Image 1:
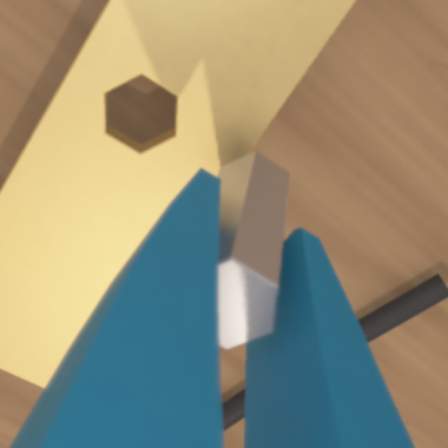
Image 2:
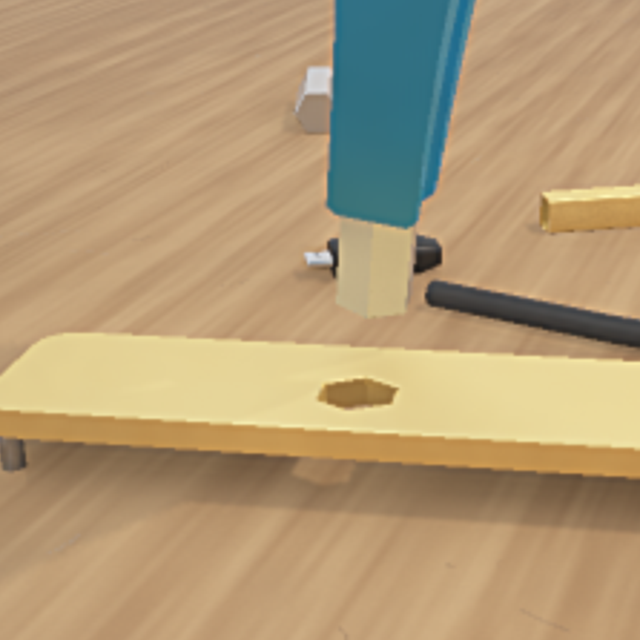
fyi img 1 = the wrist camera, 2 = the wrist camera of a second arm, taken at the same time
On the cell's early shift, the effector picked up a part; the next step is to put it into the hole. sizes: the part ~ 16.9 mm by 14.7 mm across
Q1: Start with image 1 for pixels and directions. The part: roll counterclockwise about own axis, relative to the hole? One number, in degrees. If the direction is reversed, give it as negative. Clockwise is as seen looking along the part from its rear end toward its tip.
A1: 2

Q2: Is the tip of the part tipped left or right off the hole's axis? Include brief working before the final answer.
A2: Tip at (254, 188)
30 mm back along its center line: (239, 254)
If it were straight, that would be at (272, 252)
The difference has a component of 32.8 px left
At about 5.69 px/mm, that's 32.8 / 5.69 = 5.8 mm
Its rear end leans asin(5.8 / 30) = 11° that way, so its tip points right
Final answer: right

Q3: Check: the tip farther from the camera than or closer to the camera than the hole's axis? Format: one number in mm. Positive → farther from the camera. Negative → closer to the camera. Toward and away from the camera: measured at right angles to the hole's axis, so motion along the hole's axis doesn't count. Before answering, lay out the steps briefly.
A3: Image 1: tip at (254, 188), hole at (141, 115)
Image 2: tip at (374, 300), hole at (357, 392)
Let g be the gap along the axis, d the offset away from image 1's camera, and s the offset to the right in image 1
s ≈ 22.0 mm
In image 1 it looks 12.1 mm out along the axis: 0.28 g + 0.93 d - 0.24 s = 12.1
In image 2 it looks 19.3 mm out along the axis: 0.92 g + 0.18 d + 0.35 s = 19.3
Solving: g = 9.5 mm, d = 15.8 mm
Final answer: 15.8
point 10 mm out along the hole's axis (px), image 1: (139, 129)
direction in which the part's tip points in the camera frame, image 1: [0.11, -0.46, 0.88]
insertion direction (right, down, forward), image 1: [-0.09, -0.45, 0.89]
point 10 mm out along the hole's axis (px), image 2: (356, 345)
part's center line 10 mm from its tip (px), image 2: (376, 257)
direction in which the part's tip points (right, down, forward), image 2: [-0.09, 0.79, 0.60]
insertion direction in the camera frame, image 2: [0.01, 0.89, 0.46]
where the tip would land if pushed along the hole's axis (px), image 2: (375, 343)
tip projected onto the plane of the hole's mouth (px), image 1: (249, 171)

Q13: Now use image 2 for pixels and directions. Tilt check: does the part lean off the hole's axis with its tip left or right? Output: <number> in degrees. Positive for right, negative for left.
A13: -5

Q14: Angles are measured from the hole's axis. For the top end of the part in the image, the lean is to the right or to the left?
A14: right
